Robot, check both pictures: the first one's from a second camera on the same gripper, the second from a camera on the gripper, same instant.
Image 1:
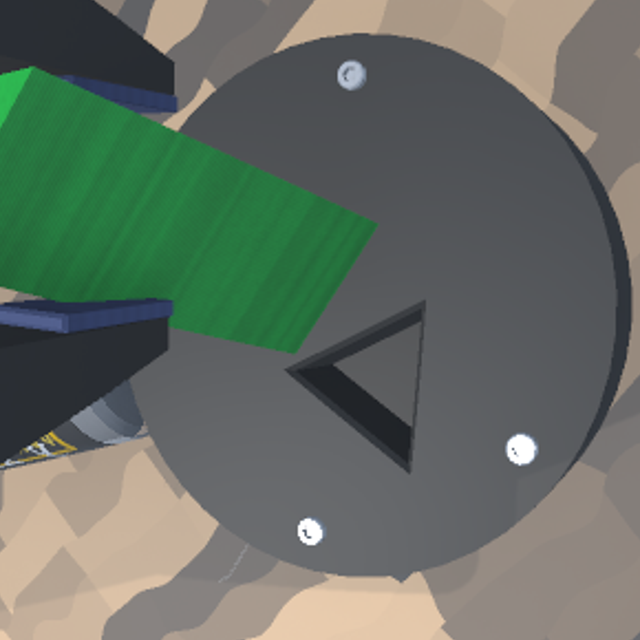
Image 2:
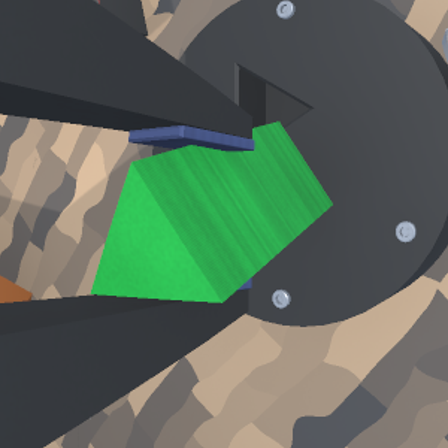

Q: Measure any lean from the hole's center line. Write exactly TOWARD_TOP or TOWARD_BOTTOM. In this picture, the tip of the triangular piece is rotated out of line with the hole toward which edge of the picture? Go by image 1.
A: TOWARD_BOTTOM
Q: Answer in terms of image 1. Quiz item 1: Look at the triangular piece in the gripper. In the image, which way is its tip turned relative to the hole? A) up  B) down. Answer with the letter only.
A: B
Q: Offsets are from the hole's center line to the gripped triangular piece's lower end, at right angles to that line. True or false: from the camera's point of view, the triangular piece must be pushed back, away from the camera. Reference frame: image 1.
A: False
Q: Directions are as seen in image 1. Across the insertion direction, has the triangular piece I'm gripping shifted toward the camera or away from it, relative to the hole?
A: It has shifted away from the camera.
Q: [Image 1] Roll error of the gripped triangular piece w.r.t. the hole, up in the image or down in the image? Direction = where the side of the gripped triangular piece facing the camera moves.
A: down
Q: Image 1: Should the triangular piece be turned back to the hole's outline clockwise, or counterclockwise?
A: counterclockwise
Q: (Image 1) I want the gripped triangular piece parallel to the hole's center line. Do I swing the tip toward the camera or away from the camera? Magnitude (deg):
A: 8° away
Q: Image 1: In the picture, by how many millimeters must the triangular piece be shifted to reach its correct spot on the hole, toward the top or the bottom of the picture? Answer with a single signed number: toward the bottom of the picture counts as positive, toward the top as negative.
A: +20 mm
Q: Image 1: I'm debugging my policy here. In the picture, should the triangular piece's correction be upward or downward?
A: Downward
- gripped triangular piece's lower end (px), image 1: (308, 267)
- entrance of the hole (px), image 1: (371, 382)
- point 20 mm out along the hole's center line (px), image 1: (315, 395)
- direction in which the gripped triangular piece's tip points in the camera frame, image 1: [0.62, 0.26, 0.74]
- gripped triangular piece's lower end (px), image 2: (283, 177)
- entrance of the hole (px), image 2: (259, 110)
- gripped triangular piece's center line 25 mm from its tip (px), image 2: (246, 198)
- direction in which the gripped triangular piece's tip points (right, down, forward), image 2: [0.27, -0.24, 0.93]
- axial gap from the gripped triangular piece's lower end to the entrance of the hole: 0.005 m
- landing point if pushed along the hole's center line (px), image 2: (293, 177)
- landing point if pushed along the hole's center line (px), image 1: (322, 267)
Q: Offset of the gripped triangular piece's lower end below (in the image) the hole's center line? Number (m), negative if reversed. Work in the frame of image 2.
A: 0.017
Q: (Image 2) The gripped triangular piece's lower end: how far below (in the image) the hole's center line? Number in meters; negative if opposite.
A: 0.017
